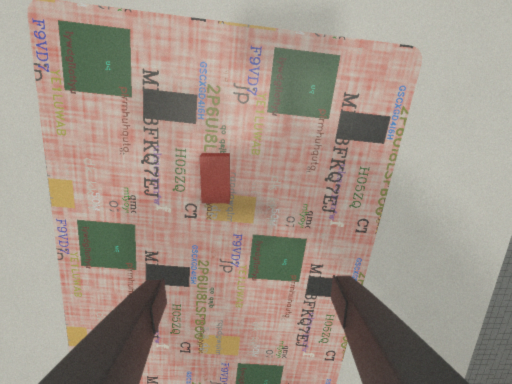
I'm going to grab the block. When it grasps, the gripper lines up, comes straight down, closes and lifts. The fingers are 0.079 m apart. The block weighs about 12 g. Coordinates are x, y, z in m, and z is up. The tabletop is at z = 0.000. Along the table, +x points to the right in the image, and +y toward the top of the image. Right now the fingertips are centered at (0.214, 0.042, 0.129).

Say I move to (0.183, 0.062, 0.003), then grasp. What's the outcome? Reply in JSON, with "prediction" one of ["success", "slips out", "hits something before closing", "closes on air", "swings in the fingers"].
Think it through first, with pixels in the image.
Open fingertips: (165, 177) and (258, 175)
Their height above the table: 0.003 m
Way in: clear.
The fingers overlap it by 0.011 m from their tips.
Width at the pads: 0.023 m
Once gripped, the pads press on it head-on.
Weight: about 12 g
Center of mass: (215, 178), 0.000 m horizontally from the middle of where it's gripped
The pads can hold that.
Answer: {"prediction": "success"}

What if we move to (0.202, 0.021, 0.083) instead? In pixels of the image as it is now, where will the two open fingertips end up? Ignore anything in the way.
(168, 272) and (291, 269)

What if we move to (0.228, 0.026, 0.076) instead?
(210, 258) and (329, 256)

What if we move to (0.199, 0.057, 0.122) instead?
(136, 255) and (301, 251)

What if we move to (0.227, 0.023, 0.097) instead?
(204, 281) and (335, 278)
